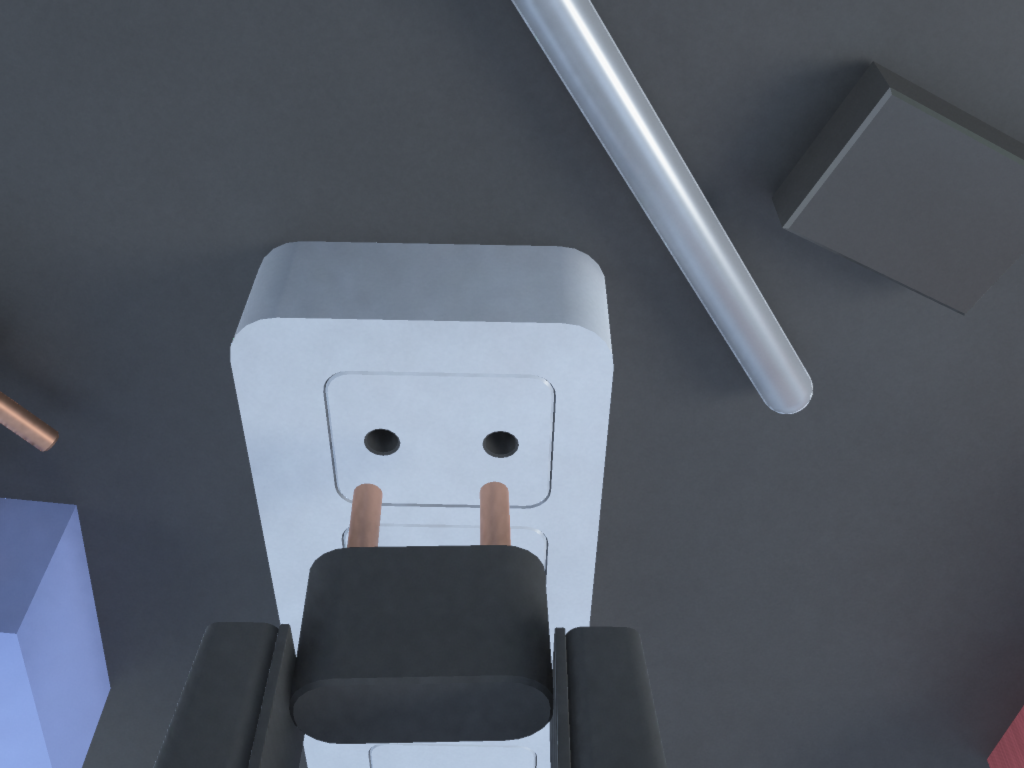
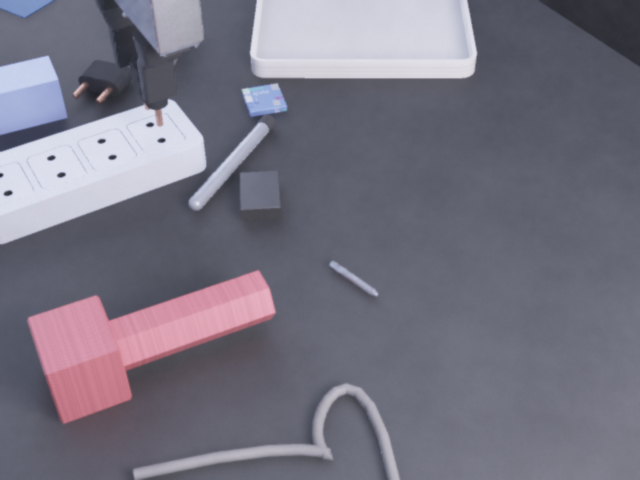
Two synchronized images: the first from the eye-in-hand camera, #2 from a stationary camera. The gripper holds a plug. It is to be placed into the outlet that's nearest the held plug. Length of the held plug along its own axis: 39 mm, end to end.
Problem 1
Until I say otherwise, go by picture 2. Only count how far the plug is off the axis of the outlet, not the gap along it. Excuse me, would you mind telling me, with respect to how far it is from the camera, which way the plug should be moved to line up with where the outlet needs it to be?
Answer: Nearer the camera
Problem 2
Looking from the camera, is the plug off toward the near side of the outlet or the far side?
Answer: Far side
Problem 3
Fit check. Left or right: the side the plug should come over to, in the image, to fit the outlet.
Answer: Left
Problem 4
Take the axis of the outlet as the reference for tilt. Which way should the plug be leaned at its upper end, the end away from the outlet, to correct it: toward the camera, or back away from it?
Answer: Back away from it
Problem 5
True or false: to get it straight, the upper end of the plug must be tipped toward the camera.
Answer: False
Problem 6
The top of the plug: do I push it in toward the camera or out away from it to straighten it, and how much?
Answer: Out away from the camera, 2 degrees
